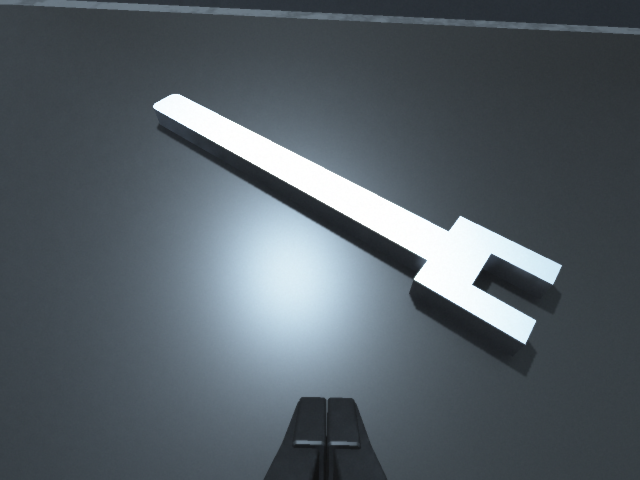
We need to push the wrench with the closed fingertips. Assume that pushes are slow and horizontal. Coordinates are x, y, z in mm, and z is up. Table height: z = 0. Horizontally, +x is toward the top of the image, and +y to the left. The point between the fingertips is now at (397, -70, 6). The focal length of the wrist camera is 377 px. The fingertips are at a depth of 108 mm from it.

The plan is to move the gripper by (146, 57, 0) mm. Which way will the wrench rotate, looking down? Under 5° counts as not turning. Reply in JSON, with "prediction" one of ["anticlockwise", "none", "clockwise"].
{"prediction": "clockwise"}

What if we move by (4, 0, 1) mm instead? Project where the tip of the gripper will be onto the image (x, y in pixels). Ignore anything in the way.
(326, 408)

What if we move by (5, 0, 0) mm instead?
(326, 406)
